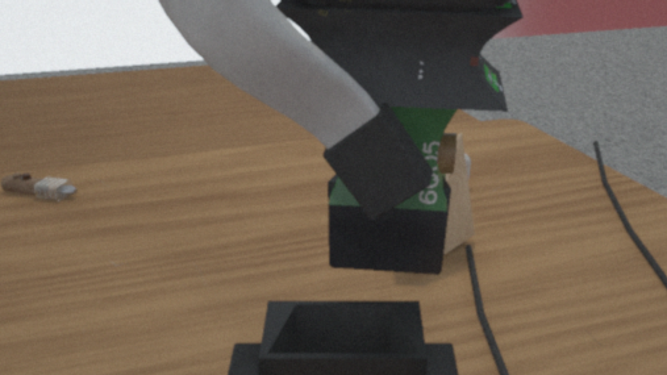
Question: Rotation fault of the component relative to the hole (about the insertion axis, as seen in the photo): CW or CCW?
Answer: CW
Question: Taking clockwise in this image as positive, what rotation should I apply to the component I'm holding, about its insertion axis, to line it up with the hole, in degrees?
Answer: -6°
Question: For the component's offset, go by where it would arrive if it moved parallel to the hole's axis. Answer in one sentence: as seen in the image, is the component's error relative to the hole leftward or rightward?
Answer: Its error is rightward.
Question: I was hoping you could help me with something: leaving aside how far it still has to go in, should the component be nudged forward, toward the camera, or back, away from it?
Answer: forward
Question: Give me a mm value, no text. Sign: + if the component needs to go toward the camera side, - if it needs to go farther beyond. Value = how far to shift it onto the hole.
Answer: 32.7
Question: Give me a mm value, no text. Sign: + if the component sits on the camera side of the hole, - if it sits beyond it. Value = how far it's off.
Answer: -32.7
